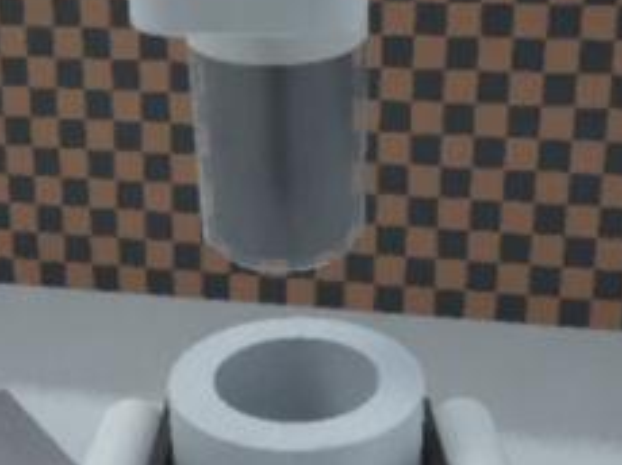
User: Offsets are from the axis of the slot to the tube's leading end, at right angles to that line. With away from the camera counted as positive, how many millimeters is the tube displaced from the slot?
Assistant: 1.6 mm
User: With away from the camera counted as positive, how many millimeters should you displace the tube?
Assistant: -1.6 mm
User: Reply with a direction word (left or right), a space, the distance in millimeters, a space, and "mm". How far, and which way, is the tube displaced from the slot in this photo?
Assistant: left 1.4 mm
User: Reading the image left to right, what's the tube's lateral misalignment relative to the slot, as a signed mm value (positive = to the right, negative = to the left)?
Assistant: -1.4 mm
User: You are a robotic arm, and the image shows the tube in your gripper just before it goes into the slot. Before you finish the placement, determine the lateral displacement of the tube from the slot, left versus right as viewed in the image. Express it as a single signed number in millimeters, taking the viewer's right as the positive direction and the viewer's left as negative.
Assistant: -1.4 mm
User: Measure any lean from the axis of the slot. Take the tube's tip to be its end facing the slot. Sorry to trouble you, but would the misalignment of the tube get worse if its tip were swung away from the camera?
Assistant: Yes
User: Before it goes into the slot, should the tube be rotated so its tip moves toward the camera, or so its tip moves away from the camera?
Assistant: It should be rotated so its tip moves toward the camera.
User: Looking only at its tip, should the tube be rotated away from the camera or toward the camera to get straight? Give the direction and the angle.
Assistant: Toward the camera, 7°
